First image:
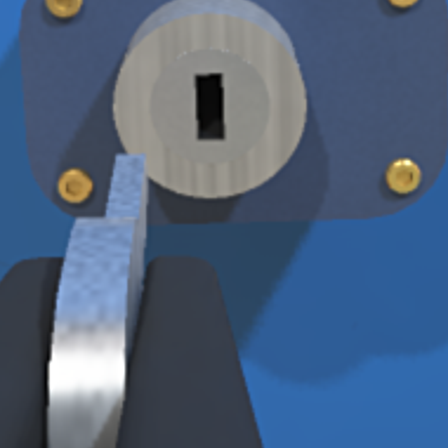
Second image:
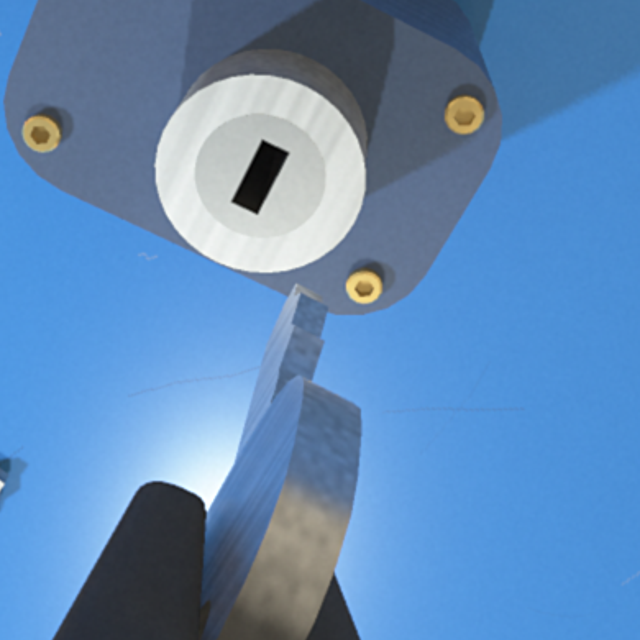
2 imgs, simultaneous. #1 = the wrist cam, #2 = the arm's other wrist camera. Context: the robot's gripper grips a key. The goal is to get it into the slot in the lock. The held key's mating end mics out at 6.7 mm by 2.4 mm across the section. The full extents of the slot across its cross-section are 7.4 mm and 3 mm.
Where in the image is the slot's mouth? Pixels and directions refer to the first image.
[209, 107]

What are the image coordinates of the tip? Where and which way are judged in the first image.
[133, 177]

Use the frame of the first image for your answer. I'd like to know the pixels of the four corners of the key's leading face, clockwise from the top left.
[119, 167], [147, 166], [147, 188], [120, 189]

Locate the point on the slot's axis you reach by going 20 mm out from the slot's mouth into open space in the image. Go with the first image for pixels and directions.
[208, 184]

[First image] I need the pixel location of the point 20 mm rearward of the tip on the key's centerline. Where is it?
[118, 300]

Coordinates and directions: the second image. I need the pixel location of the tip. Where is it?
[303, 299]

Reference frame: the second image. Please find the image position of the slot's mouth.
[260, 177]

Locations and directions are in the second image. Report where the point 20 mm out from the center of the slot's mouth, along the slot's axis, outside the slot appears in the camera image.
[230, 268]

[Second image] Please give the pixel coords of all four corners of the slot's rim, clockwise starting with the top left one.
[262, 138], [290, 152], [257, 215], [230, 202]

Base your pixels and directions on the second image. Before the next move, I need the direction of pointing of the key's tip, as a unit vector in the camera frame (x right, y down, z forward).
[0.08, -0.35, 0.93]

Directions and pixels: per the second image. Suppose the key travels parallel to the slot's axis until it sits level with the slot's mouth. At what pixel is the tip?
[318, 208]

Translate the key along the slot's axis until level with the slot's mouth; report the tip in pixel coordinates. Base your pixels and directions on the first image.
[148, 105]

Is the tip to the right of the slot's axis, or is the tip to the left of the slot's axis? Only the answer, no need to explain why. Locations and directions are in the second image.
Right

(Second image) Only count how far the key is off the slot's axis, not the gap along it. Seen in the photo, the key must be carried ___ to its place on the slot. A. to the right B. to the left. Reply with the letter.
B

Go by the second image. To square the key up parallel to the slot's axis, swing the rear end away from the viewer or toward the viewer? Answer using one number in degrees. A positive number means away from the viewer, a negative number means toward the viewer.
1

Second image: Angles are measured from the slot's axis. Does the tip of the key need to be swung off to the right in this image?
No.

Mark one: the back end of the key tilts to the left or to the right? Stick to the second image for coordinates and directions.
left

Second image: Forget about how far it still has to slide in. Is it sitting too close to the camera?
No

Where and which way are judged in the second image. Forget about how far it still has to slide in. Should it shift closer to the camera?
Yes
